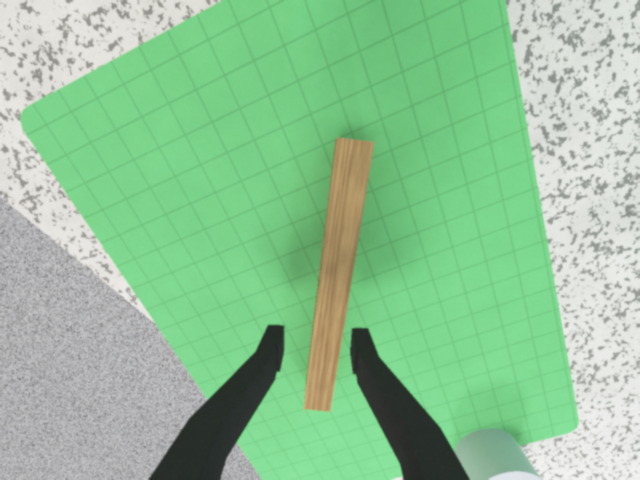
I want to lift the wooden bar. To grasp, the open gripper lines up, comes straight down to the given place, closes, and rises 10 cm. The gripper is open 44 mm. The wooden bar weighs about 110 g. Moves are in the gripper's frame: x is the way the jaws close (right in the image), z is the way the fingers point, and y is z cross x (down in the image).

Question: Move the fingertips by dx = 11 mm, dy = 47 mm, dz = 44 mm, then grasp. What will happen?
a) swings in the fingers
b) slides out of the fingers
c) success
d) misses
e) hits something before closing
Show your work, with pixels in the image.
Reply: Open fingertips: [304, 350] and [354, 352]
Their height above the table: 21 mm
Way in: clear.
The fingers overlap it by 10 mm from their tips.
Width at the pads: 24 mm
Once gripped, the pads press on it head-on.
Weight: about 110 g
Center of mass: [332, 288], 59 mm horizontally from the middle of where it's gripped
The pads can hold that.
Answer: c

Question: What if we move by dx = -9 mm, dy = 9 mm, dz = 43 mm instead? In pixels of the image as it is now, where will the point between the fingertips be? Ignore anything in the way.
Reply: [307, 314]

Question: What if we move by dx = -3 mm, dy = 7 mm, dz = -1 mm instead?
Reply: [313, 348]
